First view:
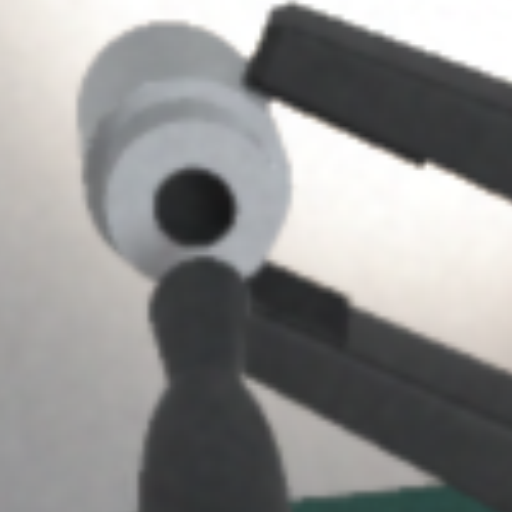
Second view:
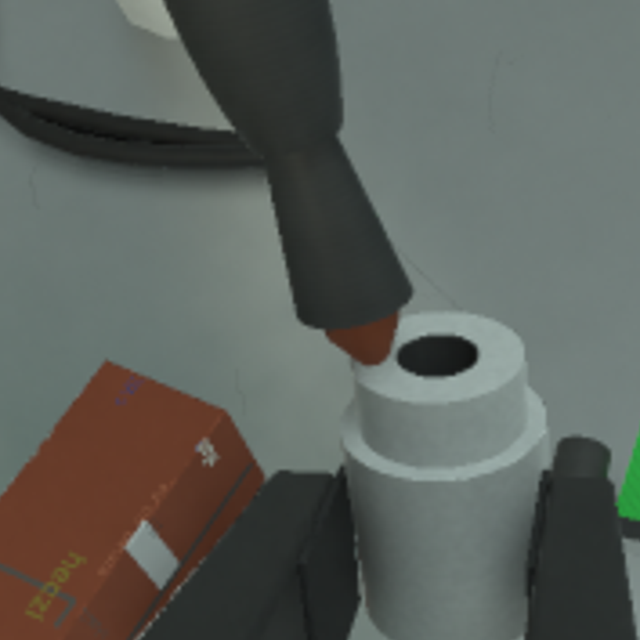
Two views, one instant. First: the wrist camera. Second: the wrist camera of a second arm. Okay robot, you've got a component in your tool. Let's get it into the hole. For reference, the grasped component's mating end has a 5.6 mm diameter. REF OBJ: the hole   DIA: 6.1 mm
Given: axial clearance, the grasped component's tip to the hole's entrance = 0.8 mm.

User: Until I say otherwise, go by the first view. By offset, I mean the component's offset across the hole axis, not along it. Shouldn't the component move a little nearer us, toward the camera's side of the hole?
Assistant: Yes

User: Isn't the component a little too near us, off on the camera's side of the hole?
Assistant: No

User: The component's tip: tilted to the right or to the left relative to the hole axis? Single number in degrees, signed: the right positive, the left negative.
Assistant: +4.1

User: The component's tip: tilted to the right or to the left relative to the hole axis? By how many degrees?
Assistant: Right, 4.1°

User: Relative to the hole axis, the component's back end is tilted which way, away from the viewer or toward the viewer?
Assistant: Away
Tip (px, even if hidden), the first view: (197, 273)
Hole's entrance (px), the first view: (194, 208)
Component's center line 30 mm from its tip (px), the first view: (215, 508)
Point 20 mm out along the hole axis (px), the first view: (216, 304)
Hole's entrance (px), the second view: (437, 355)
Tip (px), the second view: (374, 357)
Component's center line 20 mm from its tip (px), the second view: (285, 103)
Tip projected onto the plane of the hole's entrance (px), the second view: (375, 366)
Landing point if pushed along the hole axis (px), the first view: (196, 269)
